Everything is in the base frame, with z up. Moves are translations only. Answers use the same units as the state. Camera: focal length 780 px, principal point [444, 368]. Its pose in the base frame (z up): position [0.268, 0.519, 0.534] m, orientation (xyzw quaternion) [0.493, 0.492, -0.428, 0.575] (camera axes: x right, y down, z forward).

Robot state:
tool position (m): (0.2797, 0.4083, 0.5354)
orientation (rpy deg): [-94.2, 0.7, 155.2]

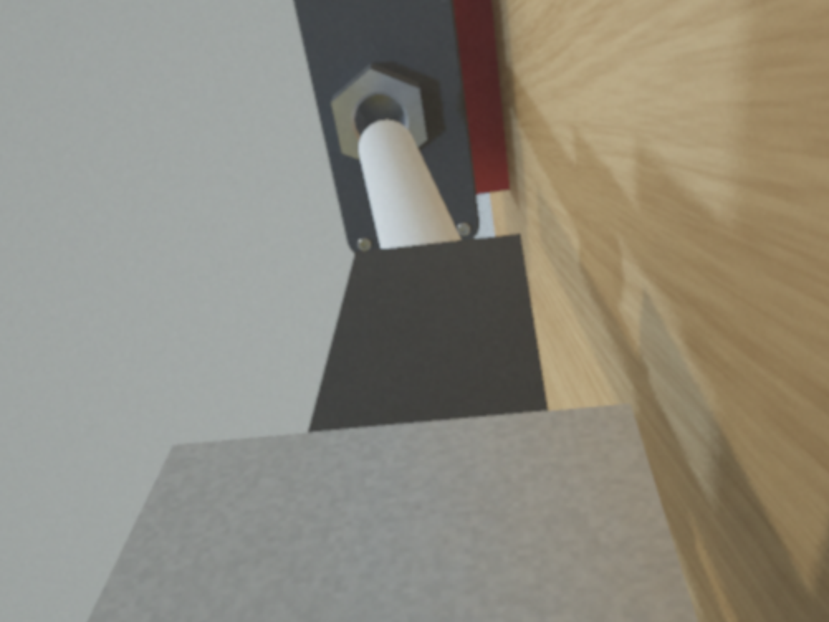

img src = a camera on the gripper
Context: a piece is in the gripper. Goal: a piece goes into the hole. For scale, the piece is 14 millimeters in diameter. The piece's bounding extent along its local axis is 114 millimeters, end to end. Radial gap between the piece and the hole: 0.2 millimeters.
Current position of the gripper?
(0.2797, 0.4083, 0.5354)
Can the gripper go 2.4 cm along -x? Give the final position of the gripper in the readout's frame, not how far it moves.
(0.2557, 0.4083, 0.5354)
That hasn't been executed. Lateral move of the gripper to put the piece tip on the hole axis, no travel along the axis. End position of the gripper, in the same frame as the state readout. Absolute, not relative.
(0.2799, 0.4082, 0.5377)
